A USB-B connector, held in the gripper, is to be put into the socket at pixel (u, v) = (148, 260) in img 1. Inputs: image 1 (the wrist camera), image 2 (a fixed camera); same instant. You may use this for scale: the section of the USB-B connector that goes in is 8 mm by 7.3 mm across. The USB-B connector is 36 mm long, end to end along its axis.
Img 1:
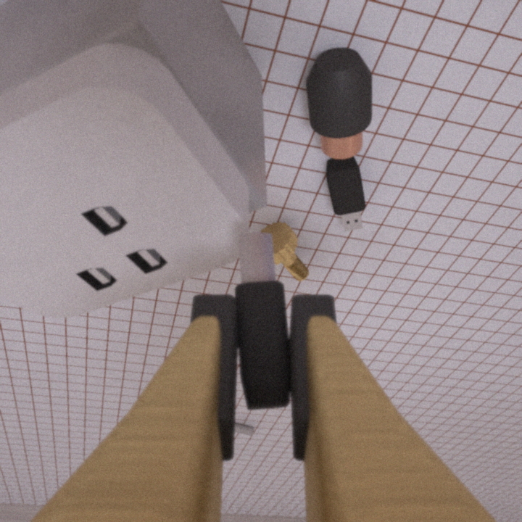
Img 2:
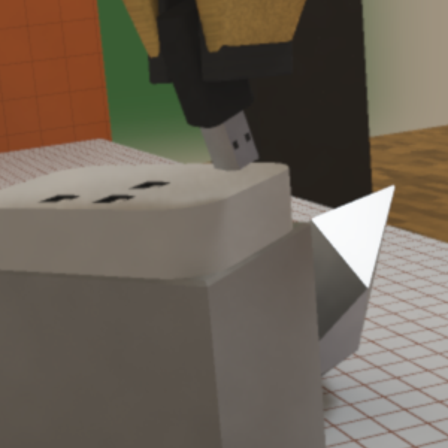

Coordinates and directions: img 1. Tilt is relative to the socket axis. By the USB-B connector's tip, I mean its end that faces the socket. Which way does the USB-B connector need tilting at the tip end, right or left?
Right
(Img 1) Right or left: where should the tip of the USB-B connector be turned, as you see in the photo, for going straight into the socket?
right
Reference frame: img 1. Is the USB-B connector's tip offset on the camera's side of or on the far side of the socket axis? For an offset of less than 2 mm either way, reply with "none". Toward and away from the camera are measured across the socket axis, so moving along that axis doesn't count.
Camera's side
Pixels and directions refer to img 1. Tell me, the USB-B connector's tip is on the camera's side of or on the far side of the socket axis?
Camera's side
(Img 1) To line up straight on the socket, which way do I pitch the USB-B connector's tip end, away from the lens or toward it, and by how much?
Away from the lens, 19°
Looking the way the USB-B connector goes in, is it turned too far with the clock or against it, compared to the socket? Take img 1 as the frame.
With it
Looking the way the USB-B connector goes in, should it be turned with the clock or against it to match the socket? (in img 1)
Against it
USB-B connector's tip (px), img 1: (254, 239)
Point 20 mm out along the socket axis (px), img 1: (138, 327)
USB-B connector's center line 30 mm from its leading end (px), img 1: (265, 375)
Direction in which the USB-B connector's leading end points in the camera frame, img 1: [-0.08, -0.93, 0.35]
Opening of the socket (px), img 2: (115, 198)
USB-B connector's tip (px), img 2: (238, 162)
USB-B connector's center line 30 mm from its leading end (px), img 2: (194, 35)
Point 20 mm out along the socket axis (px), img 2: (106, 113)
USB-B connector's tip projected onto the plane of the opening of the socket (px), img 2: (241, 197)
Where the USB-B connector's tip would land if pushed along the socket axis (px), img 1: (254, 214)
